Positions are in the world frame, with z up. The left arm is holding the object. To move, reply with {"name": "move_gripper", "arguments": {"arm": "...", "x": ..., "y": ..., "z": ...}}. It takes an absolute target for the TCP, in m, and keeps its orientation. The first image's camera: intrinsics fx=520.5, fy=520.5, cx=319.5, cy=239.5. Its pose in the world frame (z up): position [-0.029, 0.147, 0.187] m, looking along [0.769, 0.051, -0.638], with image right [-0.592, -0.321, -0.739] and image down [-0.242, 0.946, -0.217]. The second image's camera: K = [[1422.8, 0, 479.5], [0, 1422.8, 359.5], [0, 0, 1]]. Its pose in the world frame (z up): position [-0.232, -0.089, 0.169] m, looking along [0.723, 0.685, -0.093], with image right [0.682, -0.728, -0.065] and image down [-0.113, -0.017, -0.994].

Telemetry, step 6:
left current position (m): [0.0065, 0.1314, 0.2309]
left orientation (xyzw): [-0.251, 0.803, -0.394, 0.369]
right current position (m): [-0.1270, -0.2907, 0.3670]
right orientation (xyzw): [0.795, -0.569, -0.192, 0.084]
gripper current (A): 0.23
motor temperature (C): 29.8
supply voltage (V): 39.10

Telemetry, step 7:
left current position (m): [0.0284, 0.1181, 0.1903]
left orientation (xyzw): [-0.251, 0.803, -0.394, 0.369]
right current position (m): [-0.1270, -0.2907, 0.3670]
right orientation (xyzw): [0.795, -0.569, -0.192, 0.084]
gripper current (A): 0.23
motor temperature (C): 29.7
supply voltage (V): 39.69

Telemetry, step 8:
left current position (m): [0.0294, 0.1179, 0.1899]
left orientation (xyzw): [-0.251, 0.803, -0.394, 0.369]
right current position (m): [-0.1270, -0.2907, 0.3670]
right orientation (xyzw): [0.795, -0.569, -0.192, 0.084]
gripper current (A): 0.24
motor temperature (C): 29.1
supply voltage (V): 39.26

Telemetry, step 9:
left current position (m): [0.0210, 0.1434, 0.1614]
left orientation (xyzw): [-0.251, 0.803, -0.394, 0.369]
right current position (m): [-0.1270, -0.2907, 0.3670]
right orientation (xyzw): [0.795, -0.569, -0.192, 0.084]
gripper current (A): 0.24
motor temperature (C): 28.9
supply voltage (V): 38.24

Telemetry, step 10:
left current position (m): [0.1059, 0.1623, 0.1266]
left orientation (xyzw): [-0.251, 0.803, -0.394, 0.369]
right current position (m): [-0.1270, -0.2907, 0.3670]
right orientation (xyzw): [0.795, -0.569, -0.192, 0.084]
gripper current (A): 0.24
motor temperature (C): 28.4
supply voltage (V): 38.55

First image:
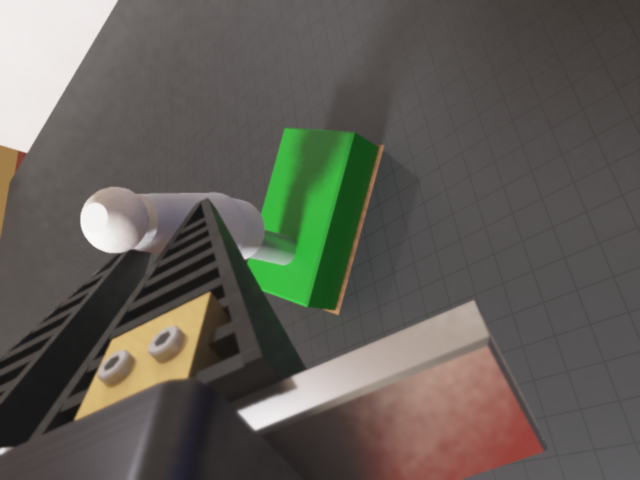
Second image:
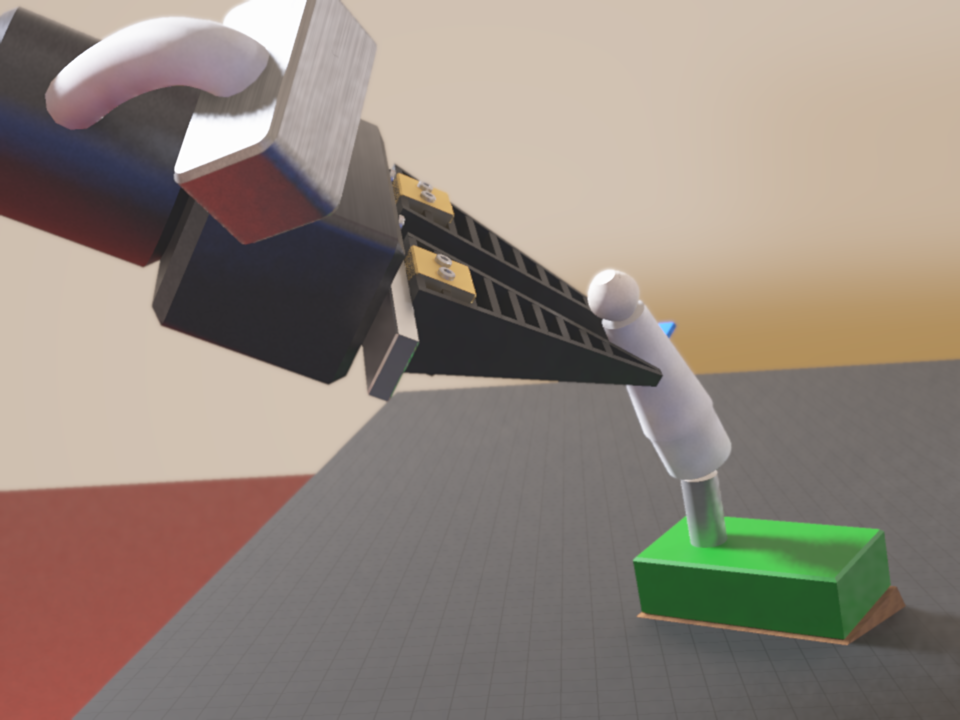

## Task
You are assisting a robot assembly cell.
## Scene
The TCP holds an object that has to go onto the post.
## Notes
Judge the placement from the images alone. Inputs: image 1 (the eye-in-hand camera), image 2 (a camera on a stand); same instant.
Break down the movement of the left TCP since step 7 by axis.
[0.0775, 0.0442, -0.0637]

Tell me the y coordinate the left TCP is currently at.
0.1623
